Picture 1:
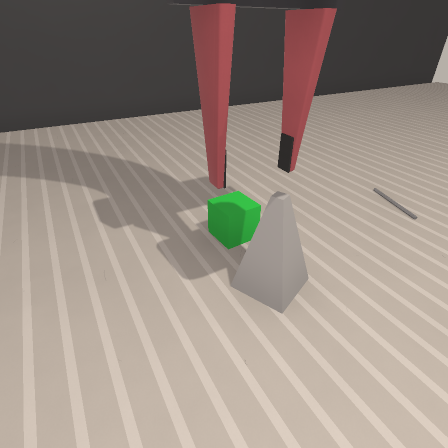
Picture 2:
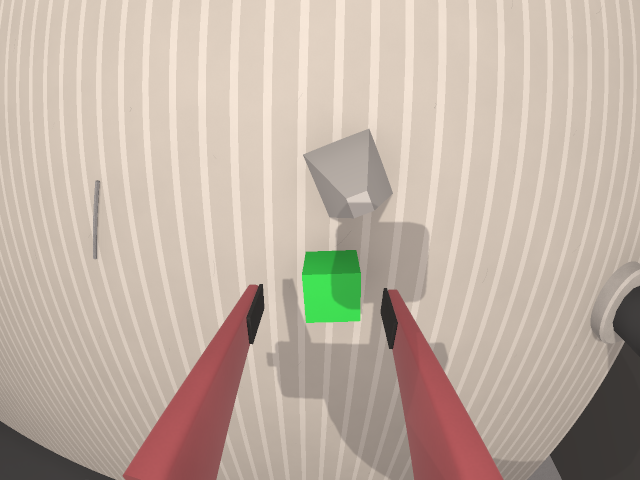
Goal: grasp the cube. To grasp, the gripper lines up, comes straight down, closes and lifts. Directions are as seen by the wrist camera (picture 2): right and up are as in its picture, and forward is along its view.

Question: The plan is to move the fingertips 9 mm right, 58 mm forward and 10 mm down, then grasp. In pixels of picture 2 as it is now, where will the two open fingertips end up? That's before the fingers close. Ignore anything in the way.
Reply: (292, 296) and (378, 299)

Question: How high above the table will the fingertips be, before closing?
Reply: 15 mm

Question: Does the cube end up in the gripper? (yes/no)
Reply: yes
